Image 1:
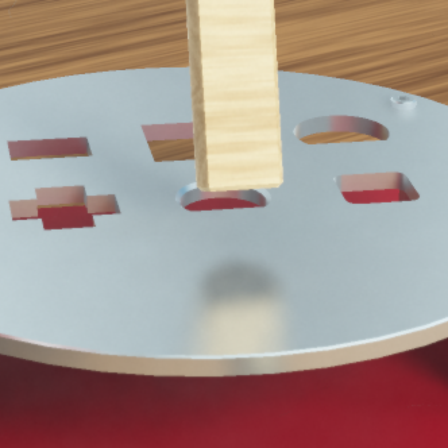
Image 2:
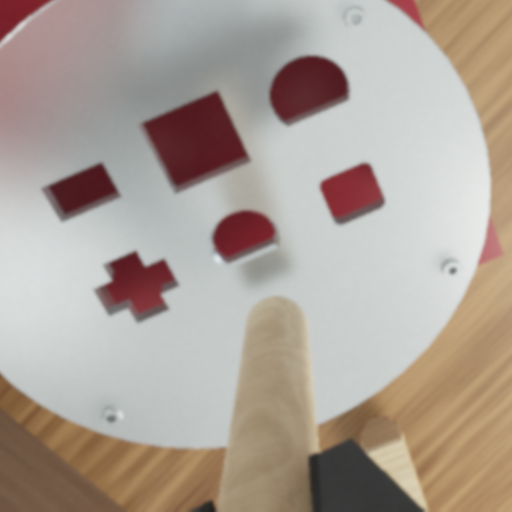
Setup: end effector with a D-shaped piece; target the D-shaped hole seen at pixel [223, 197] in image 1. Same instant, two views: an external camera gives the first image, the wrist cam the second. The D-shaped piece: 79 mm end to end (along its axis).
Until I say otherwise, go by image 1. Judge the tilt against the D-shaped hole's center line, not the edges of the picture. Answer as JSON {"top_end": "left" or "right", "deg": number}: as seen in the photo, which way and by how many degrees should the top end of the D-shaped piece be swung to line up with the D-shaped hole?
{"top_end": "right", "deg": 3}

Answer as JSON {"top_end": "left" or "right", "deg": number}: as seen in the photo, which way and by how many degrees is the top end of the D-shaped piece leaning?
{"top_end": "left", "deg": 3}

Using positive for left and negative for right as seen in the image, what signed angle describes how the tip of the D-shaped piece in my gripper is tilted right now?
-3°

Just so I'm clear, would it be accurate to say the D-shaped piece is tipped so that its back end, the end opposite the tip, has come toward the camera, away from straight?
No

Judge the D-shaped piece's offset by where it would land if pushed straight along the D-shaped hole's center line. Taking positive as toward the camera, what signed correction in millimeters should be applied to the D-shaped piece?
-20 mm

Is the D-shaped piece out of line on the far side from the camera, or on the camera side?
On the camera side, 20 mm.

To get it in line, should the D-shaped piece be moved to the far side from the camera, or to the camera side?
To the far side from the camera, 20 mm.

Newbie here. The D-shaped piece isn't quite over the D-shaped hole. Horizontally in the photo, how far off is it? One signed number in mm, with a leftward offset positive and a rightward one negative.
-3 mm

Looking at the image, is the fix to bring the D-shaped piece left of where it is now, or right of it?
The fix is to bring it left.
